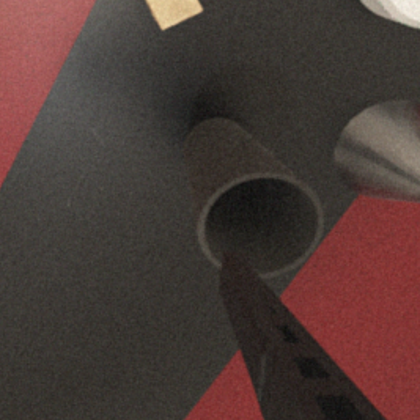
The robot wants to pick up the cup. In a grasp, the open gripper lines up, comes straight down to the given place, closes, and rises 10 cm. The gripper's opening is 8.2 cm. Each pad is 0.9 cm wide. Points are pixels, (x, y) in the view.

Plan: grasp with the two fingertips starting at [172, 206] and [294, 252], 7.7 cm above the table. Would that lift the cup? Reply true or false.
true
